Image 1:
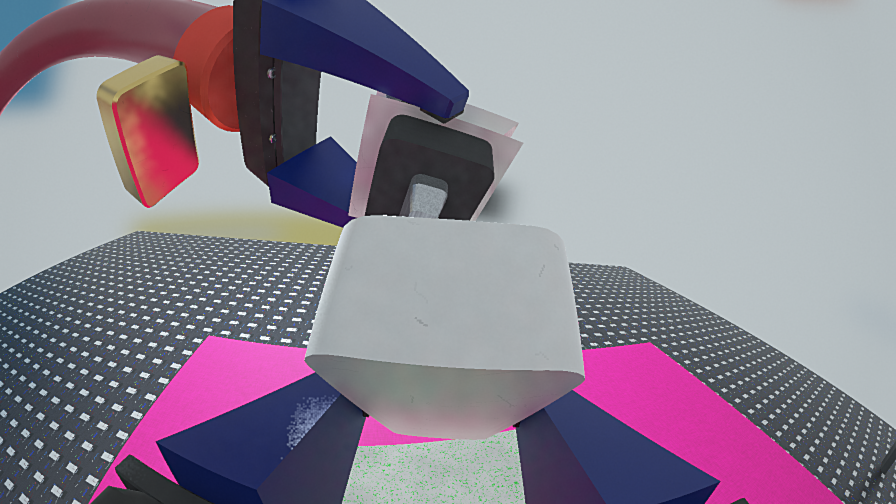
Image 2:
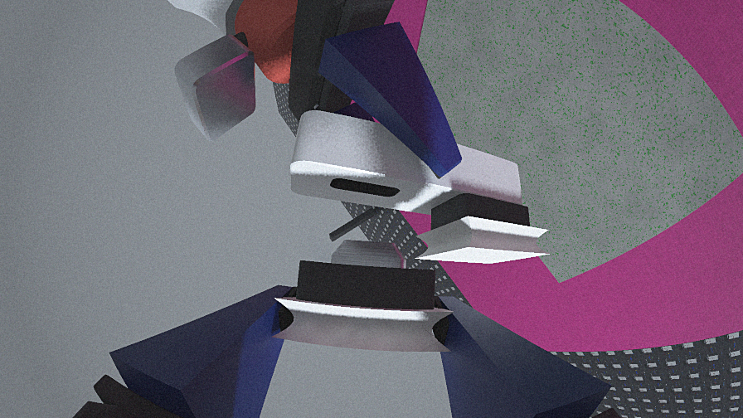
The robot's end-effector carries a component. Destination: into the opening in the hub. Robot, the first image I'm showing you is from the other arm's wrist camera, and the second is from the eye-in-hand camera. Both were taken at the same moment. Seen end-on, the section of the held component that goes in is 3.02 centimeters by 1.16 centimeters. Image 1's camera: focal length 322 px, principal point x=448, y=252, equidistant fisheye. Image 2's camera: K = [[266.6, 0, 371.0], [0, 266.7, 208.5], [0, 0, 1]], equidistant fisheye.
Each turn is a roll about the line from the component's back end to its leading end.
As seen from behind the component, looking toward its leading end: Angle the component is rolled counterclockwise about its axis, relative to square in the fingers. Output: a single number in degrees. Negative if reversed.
2

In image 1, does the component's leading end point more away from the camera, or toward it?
toward
